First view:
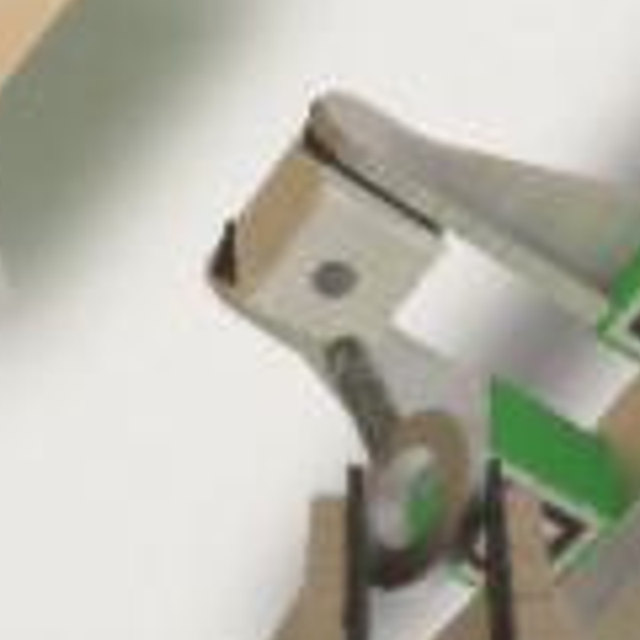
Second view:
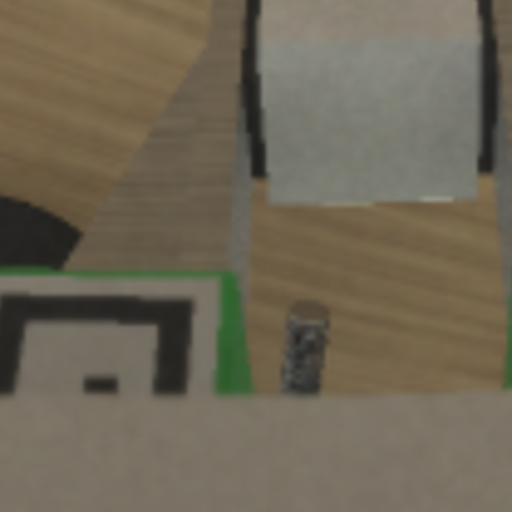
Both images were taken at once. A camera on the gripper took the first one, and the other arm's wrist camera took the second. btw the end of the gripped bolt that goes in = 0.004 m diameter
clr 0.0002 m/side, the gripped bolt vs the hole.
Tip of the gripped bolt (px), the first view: (344,352)
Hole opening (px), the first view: (333,280)
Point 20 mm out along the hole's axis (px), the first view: (347,402)
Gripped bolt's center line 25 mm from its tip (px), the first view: (438,541)
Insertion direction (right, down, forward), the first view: [-0.11, -0.48, 0.87]
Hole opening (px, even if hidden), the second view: (378,144)
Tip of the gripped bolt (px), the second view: (309,310)
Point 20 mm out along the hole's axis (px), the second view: (382,317)
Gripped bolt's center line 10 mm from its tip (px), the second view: (300,393)
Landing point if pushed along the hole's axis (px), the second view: (296,108)
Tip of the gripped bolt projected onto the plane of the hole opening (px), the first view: (328,207)

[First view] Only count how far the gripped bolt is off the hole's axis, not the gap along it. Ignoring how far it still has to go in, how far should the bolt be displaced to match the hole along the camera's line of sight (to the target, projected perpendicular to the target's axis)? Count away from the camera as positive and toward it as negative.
+8.3 mm

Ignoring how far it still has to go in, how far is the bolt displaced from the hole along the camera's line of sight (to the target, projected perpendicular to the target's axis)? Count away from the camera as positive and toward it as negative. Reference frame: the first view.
-8.3 mm

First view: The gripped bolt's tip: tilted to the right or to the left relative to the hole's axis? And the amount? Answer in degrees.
Left, 12 degrees

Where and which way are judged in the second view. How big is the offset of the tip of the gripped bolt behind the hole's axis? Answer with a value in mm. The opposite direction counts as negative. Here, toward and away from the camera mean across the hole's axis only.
+5.2

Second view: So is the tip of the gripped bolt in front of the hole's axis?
No

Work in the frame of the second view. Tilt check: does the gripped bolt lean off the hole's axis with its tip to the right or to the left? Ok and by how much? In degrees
Right, 8 degrees

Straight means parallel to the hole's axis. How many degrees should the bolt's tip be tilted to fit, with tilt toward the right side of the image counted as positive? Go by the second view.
-8°

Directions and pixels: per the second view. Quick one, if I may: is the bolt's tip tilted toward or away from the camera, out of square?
Away
